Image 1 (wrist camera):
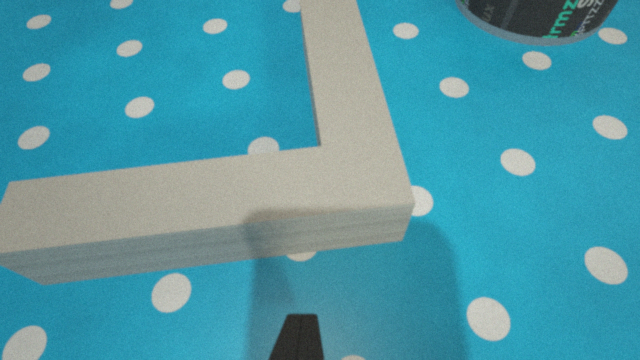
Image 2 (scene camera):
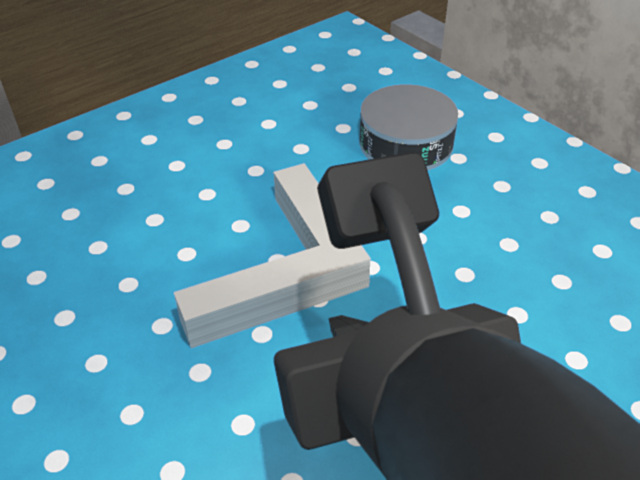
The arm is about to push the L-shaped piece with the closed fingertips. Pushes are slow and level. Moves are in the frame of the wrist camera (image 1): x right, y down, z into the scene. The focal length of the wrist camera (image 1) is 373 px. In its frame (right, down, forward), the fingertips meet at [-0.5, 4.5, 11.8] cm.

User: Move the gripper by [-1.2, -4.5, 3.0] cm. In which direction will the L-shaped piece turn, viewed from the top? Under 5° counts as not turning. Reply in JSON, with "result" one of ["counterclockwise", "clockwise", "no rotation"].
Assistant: {"result": "no rotation"}
